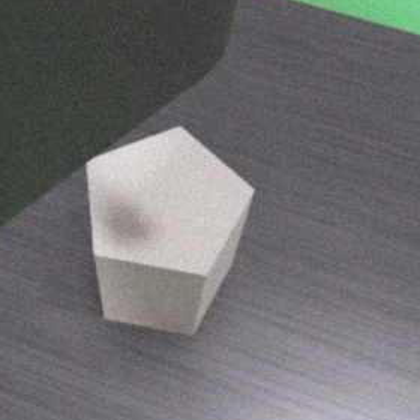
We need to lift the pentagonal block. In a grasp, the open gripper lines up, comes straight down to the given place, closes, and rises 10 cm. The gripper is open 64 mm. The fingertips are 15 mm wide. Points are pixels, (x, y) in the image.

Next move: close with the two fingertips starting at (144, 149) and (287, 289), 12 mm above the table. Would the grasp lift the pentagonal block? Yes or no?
Yes
